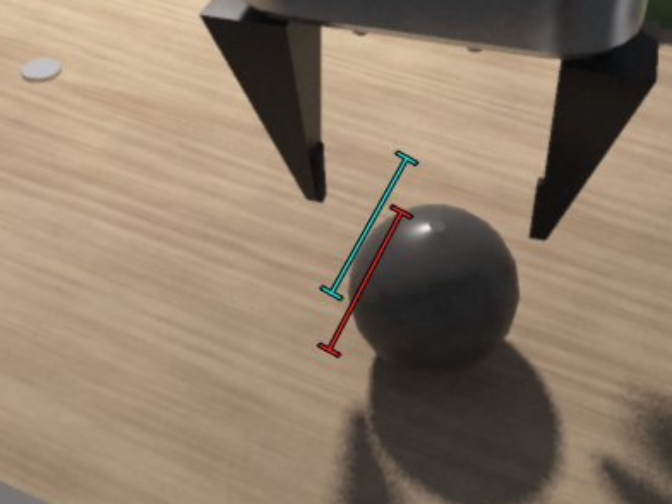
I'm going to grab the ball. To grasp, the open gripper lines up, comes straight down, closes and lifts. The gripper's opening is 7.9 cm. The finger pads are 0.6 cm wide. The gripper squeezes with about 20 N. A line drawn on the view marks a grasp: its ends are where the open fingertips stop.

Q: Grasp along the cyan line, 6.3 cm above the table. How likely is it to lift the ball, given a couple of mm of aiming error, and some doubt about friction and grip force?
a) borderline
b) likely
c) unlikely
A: c
